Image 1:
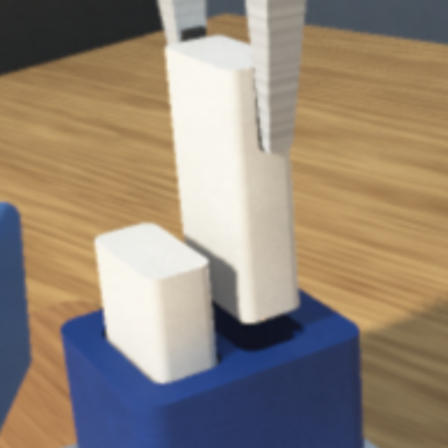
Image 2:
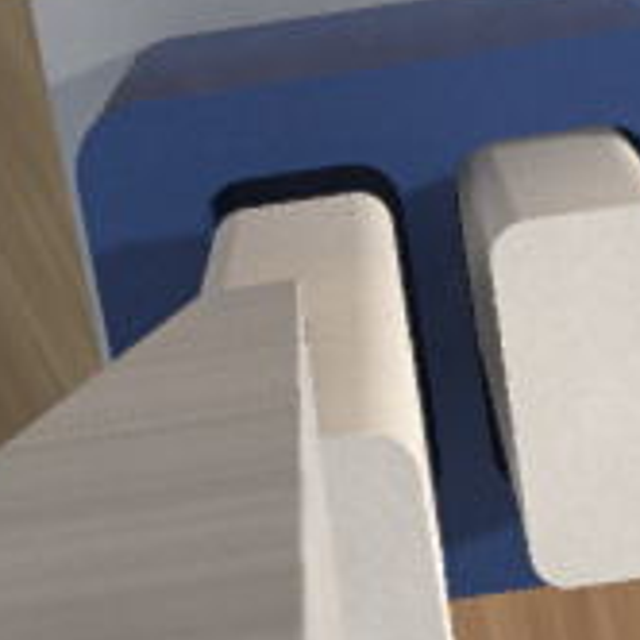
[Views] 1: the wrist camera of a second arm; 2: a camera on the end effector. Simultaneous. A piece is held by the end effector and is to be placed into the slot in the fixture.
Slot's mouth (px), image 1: [244, 317]
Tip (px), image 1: [242, 292]
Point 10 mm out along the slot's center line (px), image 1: [241, 282]
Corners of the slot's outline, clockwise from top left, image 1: [180, 303], [242, 284], [313, 332], [247, 355]
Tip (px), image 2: [325, 371]
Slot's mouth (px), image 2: [324, 349]
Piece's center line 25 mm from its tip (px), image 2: [324, 470]
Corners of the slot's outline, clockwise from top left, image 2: [195, 186], [395, 156], [448, 503], [257, 532]
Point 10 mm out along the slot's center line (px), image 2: [324, 382]
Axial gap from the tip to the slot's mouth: 7.3 mm
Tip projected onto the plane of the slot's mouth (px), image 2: [326, 347]
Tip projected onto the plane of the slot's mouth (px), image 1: [244, 318]

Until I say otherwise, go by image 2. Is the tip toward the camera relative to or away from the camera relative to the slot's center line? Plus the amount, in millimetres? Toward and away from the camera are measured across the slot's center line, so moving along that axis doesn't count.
Toward, 0.1 mm
